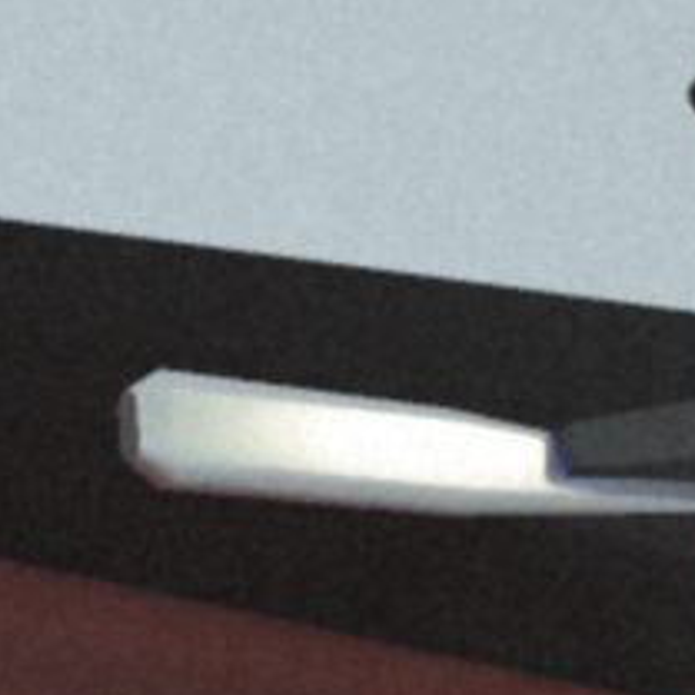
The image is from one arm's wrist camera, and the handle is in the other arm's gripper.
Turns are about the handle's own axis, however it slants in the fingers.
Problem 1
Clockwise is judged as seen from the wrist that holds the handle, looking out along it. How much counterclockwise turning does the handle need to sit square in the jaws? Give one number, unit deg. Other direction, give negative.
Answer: -15.1
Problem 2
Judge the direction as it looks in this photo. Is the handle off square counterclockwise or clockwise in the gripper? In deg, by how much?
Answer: Clockwise, 15.1°
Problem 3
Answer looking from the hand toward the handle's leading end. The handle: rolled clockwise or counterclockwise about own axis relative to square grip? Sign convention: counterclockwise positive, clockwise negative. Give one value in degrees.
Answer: 15.1
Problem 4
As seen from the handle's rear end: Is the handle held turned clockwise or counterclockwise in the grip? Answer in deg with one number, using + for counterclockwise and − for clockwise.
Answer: 15.1
